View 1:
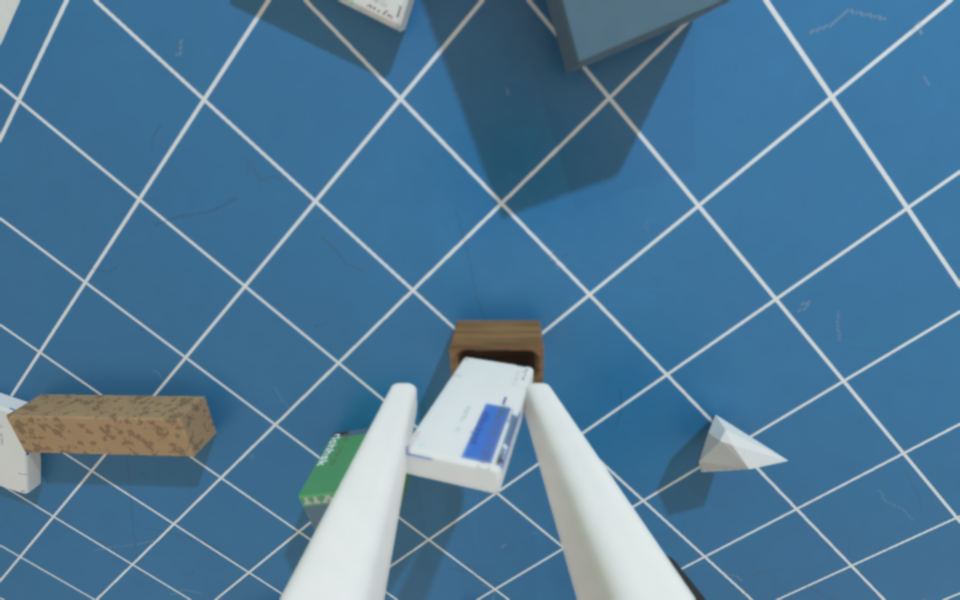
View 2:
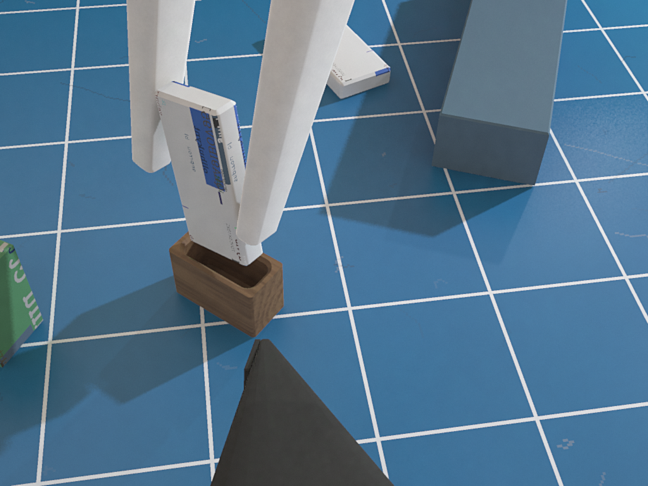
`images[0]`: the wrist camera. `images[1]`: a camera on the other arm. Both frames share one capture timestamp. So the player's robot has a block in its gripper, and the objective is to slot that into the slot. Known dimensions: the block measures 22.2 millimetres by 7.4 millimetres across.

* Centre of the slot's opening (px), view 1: [496, 366]
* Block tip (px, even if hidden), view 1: [497, 371]
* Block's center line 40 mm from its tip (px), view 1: [459, 451]
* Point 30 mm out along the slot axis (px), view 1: [492, 426]
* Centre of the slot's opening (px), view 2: [225, 257]
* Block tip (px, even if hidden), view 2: [226, 247]
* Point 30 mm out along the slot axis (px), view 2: [216, 179]
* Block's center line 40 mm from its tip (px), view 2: [199, 121]
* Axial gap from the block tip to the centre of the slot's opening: 3.9 mm
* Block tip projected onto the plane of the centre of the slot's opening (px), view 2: [227, 257]
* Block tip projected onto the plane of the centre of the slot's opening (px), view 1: [498, 365]
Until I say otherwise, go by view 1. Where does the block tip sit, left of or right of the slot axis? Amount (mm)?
Right, 0.5 mm
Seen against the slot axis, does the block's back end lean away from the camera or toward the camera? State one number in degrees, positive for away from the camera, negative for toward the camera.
-4
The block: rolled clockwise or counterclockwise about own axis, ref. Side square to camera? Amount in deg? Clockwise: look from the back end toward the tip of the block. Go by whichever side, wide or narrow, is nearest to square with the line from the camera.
Counterclockwise, 19°
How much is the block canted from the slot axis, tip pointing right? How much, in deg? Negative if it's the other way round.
+11
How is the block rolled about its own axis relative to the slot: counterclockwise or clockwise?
Clockwise
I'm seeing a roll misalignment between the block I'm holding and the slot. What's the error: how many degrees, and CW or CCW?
4° CW
